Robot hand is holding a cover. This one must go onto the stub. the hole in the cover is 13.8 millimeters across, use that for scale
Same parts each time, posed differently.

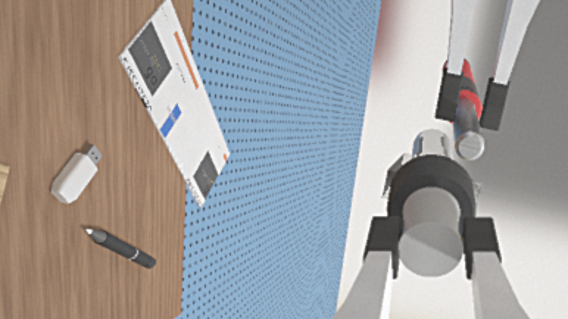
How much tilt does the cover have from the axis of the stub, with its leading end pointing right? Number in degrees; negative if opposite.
0
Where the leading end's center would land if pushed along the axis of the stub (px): [432, 147]

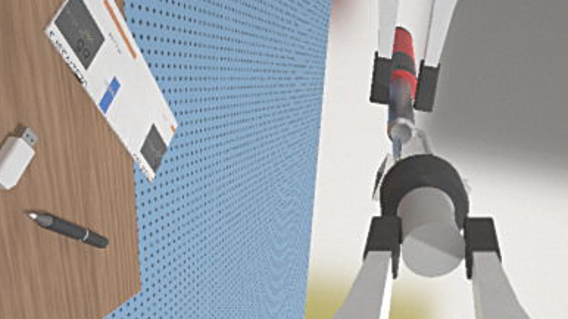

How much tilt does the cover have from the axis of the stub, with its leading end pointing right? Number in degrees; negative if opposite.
-3

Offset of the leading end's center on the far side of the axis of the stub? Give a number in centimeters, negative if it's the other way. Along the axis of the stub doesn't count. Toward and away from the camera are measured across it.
0.11
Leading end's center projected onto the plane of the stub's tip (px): [410, 135]

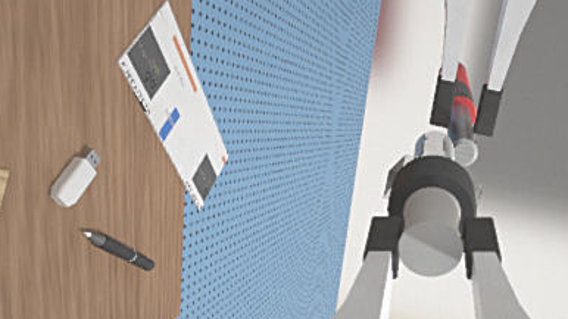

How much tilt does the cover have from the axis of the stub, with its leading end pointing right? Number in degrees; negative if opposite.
1

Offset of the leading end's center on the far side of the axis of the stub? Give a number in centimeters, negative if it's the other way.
-0.34
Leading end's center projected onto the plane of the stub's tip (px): [434, 149]

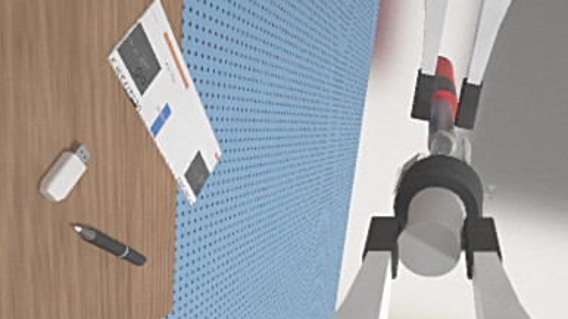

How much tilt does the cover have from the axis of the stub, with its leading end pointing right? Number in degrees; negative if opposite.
6

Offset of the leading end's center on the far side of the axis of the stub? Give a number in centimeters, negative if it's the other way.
-0.08
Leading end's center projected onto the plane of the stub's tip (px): [451, 144]

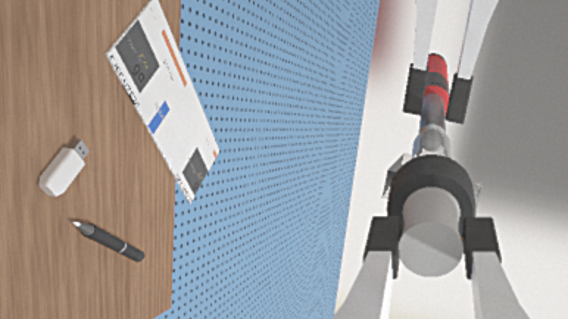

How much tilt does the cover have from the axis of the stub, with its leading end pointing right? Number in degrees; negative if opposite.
0

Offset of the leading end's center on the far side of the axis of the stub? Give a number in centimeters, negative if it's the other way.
0.00
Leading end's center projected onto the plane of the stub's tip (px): [432, 139]

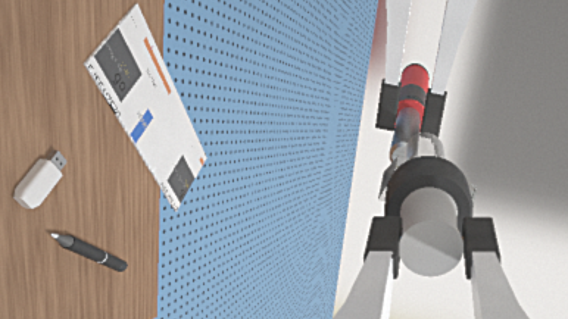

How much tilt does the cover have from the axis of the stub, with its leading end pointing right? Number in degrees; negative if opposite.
-2

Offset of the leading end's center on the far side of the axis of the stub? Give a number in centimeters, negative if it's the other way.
-0.45
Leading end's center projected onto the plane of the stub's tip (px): [424, 150]

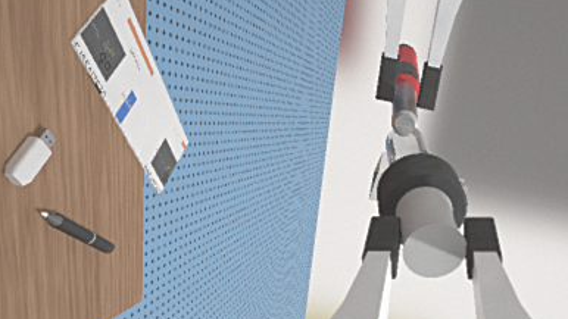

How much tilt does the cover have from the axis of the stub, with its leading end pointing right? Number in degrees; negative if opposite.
-5

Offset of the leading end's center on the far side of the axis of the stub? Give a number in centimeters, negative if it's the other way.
-0.01
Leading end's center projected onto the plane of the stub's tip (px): [404, 124]

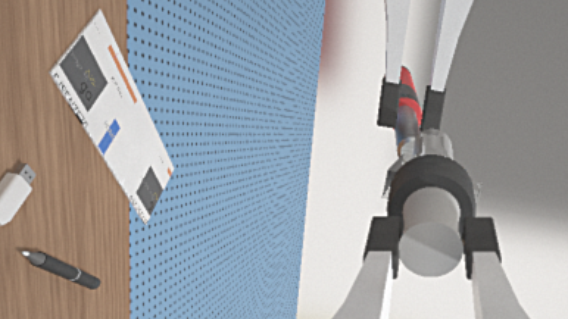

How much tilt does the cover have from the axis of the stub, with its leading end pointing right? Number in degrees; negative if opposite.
6

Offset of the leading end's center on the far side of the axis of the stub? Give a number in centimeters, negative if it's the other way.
-0.30
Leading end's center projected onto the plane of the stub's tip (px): [430, 141]
